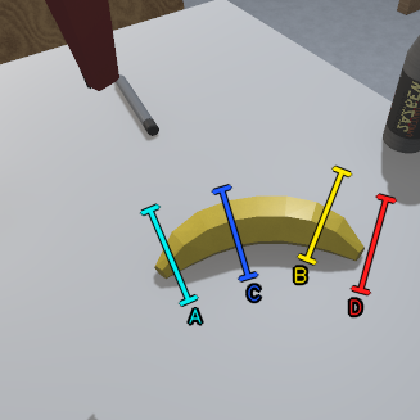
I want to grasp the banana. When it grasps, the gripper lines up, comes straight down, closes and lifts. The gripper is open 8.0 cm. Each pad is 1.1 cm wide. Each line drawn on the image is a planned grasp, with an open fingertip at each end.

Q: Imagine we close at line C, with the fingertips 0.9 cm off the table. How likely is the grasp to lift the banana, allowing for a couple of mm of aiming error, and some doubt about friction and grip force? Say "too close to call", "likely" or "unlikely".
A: likely
